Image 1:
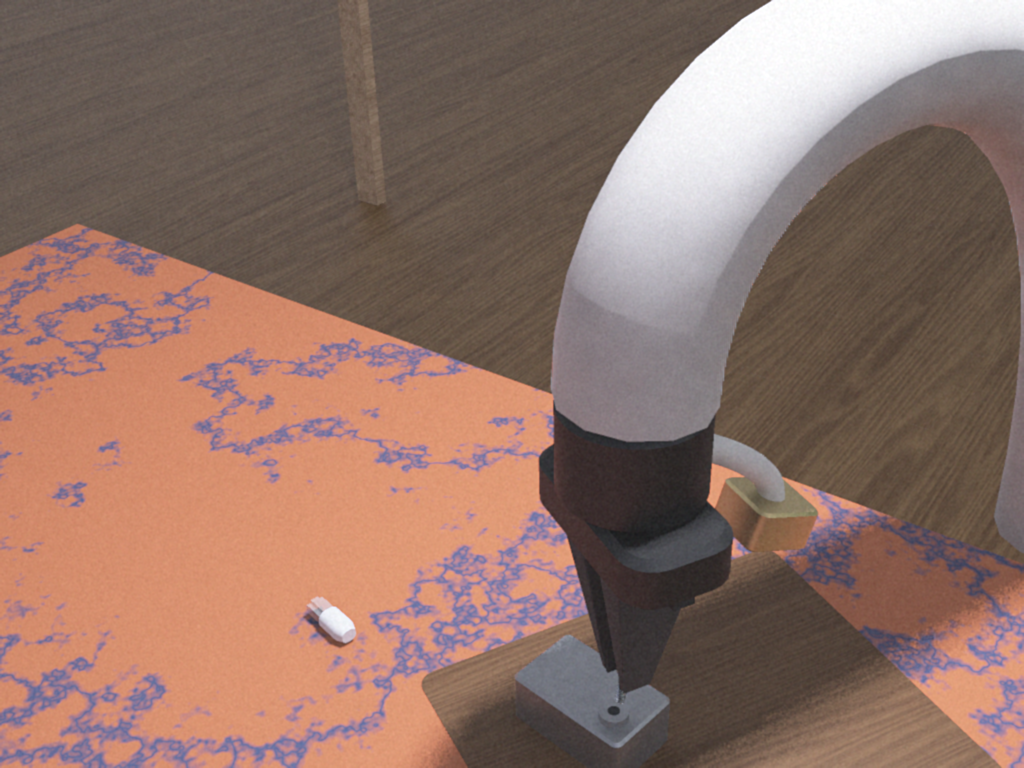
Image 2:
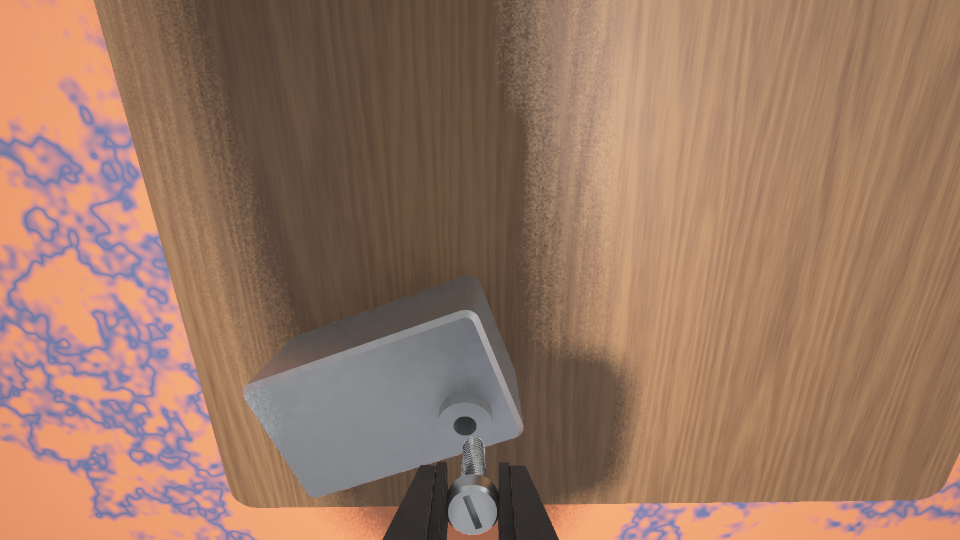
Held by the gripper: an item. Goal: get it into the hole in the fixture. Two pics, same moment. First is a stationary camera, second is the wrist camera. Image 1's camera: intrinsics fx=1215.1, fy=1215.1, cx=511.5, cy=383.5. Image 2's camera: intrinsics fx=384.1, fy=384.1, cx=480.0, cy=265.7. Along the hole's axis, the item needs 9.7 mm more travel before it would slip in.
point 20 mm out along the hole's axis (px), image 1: (614, 684)
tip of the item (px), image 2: (473, 446)
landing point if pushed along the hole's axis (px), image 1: (619, 713)
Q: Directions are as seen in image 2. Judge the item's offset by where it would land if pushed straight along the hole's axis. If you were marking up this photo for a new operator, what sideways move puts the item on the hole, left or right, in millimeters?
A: Left, 2.7 mm
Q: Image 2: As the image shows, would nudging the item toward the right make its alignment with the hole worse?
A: Yes
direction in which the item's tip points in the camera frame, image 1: [-0.16, 0.87, 0.46]
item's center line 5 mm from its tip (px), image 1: (621, 693)
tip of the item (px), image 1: (619, 700)
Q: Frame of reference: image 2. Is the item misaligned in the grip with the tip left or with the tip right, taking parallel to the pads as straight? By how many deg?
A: 0.3° left
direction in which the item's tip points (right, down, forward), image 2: [-0.01, -0.11, 0.99]
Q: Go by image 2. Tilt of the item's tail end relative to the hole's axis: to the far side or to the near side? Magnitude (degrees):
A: 11.6° to the near side
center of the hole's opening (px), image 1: (613, 710)
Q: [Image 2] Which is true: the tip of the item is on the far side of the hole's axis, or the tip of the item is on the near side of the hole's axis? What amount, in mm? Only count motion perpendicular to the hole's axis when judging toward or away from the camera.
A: 1.8 mm to the near side
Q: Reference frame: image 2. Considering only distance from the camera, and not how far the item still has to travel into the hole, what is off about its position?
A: It is too close to the camera
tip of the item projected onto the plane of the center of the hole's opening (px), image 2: (474, 421)
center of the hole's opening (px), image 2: (465, 426)
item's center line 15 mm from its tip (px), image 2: (473, 483)
